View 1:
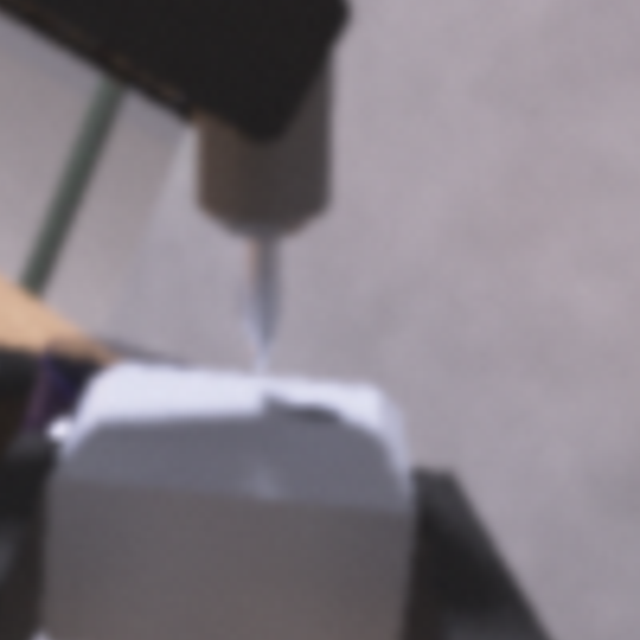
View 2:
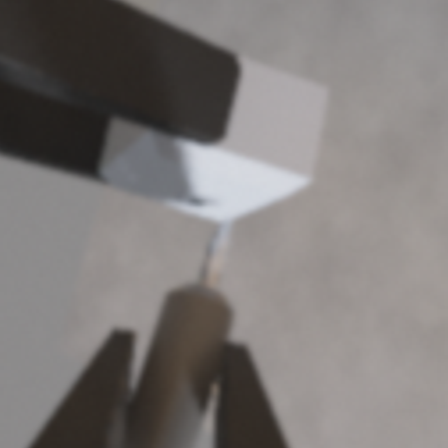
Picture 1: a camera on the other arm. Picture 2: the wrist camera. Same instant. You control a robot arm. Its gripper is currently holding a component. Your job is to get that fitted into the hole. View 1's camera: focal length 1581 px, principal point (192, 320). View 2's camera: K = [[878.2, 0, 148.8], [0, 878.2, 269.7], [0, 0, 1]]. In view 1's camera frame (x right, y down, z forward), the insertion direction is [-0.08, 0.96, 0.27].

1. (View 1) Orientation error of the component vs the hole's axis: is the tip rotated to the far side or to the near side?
far side

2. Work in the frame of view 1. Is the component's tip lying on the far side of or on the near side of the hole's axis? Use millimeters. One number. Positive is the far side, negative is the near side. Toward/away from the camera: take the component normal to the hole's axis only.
4.9

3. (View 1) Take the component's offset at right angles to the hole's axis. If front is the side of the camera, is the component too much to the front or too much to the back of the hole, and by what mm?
Too much to the back, 4.9 mm.

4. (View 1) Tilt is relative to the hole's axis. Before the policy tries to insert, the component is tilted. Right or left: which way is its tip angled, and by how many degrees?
Right, 4 degrees

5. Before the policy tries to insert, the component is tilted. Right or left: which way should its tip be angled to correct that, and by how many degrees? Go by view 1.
Left, 4 degrees
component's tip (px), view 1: (260, 369)
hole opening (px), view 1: (313, 412)
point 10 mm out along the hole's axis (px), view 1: (326, 291)
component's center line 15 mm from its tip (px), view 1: (262, 196)
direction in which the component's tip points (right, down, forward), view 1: [0.00, 0.92, 0.38]
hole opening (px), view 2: (190, 201)
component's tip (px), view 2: (229, 215)
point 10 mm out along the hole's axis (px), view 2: (176, 264)
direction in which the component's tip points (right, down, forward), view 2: [0.31, -0.91, 0.28]
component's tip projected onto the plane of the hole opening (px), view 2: (231, 205)
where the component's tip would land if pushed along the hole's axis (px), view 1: (258, 388)
